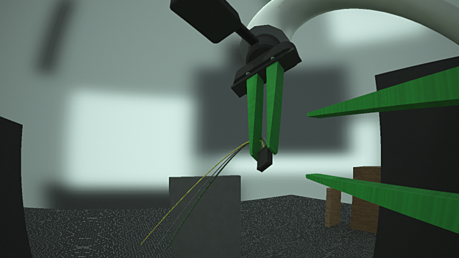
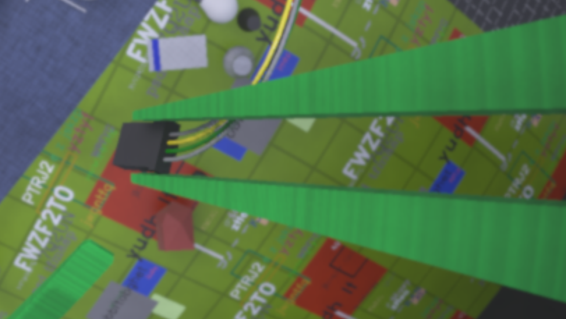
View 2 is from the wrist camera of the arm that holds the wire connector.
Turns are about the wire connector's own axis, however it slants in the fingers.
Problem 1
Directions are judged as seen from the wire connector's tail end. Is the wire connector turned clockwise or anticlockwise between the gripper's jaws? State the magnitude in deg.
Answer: clockwise, 17°
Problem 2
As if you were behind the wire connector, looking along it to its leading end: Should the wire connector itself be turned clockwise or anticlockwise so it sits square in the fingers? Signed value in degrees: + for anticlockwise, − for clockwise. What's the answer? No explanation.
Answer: 17
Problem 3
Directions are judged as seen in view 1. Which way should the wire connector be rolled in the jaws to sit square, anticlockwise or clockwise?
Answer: clockwise
